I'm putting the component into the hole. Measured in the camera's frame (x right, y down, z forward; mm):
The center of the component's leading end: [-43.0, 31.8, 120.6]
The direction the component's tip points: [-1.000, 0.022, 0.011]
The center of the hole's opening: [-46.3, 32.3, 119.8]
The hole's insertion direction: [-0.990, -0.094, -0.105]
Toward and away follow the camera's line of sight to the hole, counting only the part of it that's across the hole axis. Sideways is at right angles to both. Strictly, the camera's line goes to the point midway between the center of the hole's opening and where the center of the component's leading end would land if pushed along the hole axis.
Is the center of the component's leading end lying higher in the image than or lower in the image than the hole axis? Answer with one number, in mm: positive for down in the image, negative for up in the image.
-0.9
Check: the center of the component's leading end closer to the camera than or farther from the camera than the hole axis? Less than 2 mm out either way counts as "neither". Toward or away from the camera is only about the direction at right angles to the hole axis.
neither
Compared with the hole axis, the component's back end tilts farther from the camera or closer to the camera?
closer
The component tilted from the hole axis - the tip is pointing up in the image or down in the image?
down
